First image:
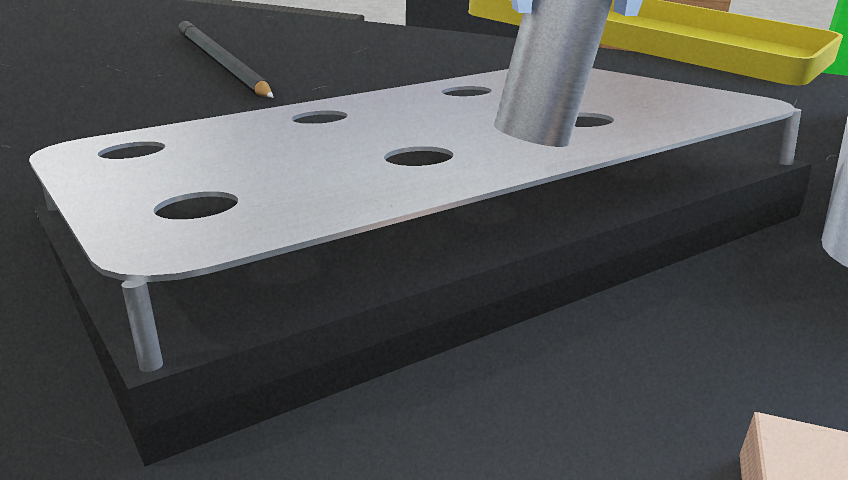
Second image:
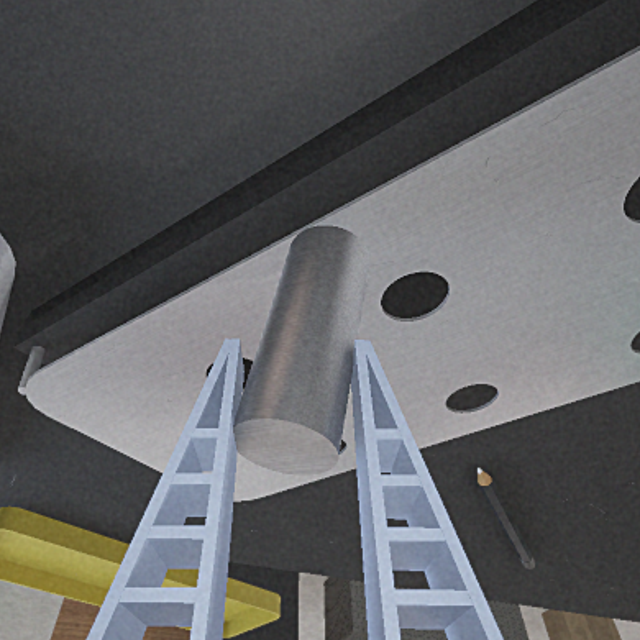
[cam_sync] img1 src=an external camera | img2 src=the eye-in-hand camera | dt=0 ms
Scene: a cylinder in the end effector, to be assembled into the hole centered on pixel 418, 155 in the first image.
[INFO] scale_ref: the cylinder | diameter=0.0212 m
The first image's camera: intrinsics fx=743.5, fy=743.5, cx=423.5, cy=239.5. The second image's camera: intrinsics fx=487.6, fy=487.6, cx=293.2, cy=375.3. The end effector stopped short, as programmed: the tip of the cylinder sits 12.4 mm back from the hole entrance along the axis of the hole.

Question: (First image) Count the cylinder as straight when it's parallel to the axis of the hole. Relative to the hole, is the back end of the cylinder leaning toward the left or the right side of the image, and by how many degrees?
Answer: Toward the right side, 15 degrees
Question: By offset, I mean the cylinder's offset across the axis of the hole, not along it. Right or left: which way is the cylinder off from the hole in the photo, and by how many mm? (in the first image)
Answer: Right, 33 mm
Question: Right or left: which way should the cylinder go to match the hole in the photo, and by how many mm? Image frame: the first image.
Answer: Left, 33 mm
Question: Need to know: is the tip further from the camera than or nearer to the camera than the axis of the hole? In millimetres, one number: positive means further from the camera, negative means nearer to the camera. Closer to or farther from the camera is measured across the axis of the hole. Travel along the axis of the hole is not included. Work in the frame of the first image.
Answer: -24
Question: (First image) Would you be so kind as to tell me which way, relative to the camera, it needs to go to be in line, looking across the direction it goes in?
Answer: Away from the camera
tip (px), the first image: [531, 134]
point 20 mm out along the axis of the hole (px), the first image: [416, 92]
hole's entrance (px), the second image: [415, 298]
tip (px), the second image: [328, 260]
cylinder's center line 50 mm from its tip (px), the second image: [289, 424]
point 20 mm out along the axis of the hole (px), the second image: [429, 345]
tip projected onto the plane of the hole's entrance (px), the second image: [324, 230]
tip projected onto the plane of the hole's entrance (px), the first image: [530, 177]
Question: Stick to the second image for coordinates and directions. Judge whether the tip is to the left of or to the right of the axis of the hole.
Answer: left
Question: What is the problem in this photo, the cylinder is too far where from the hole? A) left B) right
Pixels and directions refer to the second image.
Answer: A
